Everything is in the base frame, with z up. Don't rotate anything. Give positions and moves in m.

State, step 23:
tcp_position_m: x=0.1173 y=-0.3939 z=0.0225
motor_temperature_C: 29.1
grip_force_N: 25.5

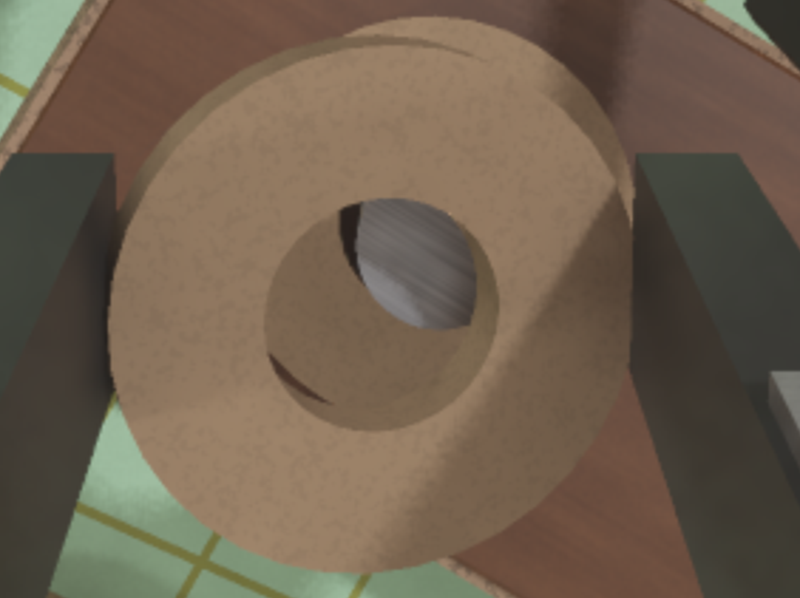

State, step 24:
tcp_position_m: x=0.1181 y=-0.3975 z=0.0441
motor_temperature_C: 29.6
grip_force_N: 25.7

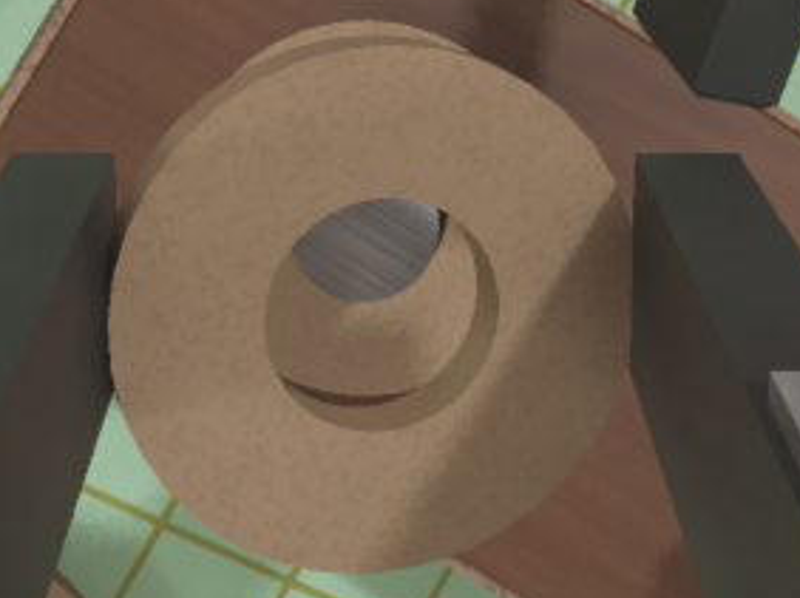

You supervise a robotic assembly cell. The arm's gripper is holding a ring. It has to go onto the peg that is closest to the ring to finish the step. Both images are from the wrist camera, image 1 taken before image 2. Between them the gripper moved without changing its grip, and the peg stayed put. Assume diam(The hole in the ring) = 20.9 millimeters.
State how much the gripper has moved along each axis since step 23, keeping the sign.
x=0.0008 y=-0.0036 z=0.0216
